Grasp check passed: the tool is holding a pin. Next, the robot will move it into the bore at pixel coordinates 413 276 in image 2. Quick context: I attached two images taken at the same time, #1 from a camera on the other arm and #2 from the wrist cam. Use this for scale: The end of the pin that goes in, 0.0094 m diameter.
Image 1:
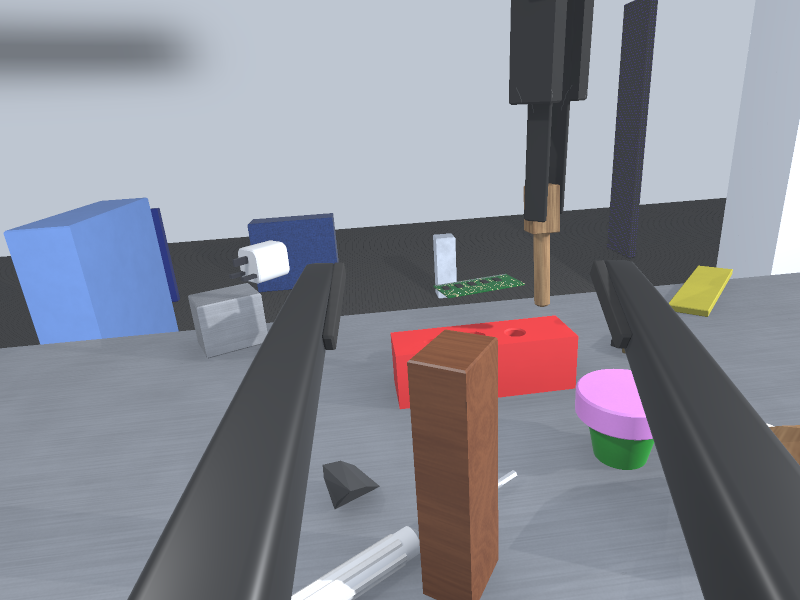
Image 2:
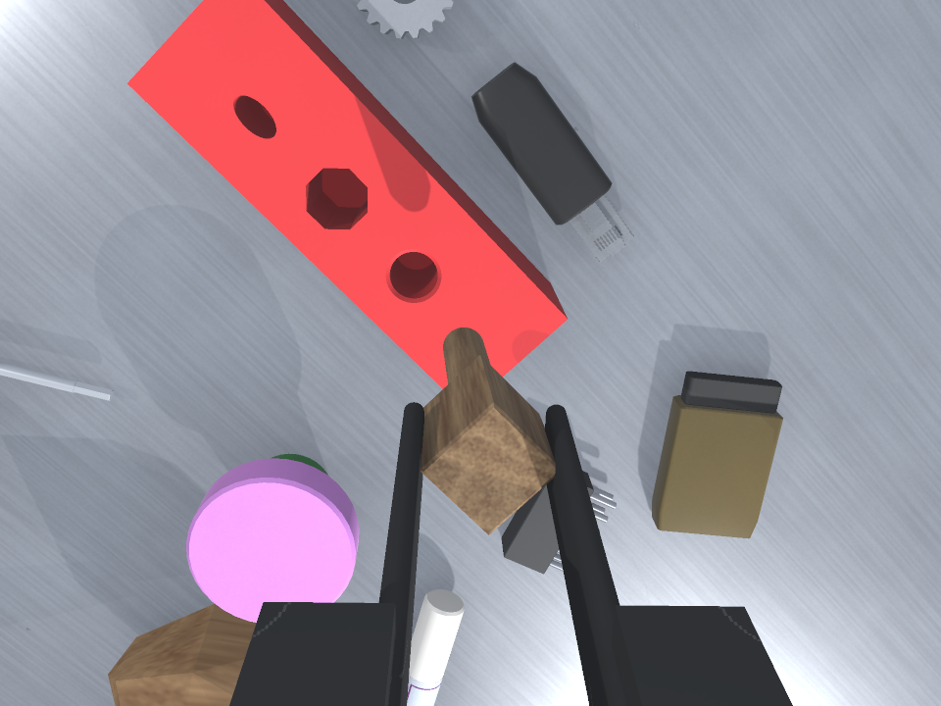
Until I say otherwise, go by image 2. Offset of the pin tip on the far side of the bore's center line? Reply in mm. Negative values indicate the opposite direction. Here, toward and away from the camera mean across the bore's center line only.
+12.3

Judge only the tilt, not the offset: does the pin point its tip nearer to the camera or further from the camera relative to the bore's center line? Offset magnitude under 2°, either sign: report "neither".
further

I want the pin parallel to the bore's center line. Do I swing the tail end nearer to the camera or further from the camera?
further

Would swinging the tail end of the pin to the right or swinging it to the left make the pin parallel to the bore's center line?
left

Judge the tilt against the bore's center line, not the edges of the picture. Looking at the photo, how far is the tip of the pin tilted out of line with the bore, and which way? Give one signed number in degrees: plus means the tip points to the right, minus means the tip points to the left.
-2°
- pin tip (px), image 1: (542,305)
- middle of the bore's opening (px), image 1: (514,332)
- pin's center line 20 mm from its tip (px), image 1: (541,273)
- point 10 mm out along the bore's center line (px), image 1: (515,317)
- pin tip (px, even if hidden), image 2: (463,345)
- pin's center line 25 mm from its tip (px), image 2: (470,378)
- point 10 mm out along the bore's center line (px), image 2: (412,286)
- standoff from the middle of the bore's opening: 16.1 mm
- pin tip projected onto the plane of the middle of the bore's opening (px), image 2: (461,325)
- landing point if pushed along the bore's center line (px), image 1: (541,329)
